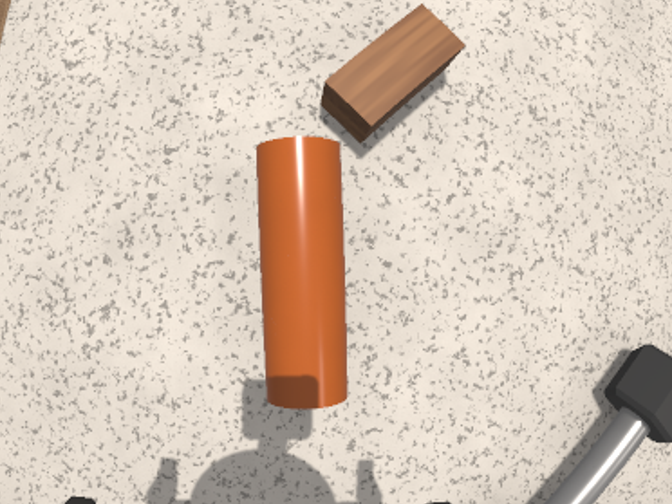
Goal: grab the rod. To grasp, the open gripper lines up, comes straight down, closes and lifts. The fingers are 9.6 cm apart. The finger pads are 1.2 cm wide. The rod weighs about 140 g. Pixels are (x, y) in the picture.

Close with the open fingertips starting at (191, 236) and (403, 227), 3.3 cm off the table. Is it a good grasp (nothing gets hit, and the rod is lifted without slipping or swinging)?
No
